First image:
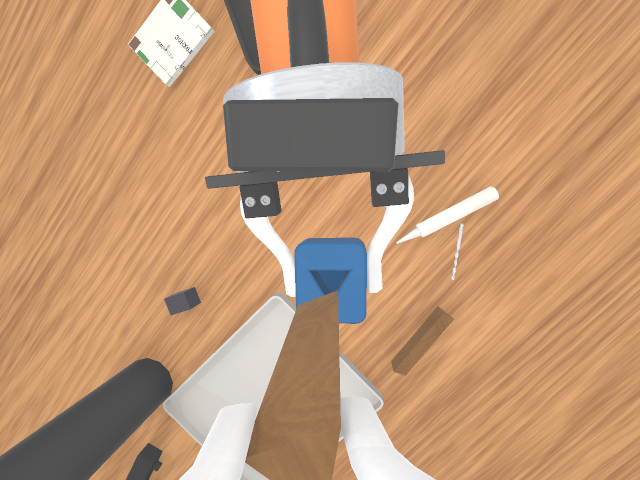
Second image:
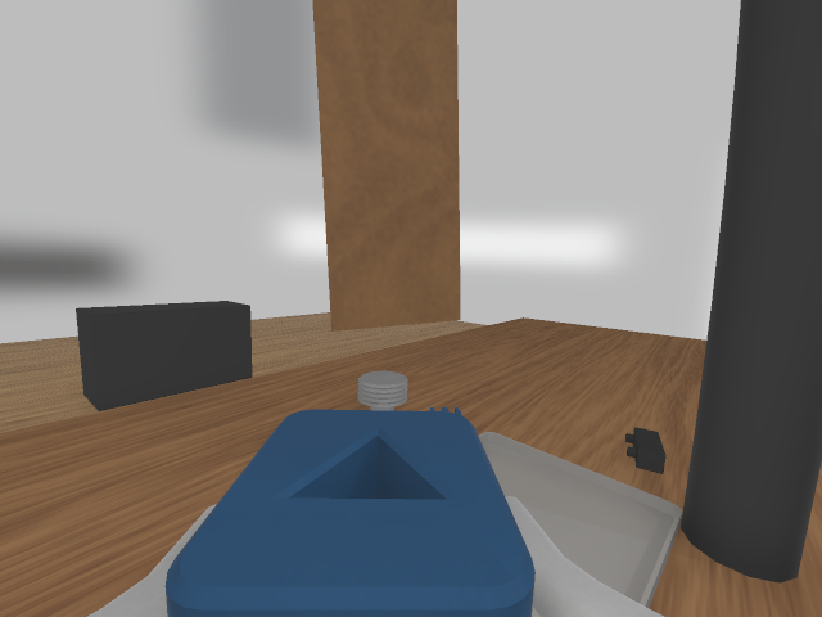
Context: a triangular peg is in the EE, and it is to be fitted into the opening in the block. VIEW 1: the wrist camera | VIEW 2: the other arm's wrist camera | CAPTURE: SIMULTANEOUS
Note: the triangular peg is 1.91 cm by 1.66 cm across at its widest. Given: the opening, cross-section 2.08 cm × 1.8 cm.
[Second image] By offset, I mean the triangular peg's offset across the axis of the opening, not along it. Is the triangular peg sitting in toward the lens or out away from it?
out

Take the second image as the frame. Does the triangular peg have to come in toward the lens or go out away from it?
in

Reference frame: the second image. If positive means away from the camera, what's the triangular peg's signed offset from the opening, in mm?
+6.3 mm

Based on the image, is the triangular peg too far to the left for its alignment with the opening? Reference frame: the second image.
No

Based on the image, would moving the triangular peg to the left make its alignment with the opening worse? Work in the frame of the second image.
No

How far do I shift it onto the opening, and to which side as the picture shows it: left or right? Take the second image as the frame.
2.0 mm to the left

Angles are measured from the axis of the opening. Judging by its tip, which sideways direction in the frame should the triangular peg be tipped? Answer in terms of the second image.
Left

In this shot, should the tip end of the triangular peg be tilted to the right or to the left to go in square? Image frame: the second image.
It should be tilted to the left.
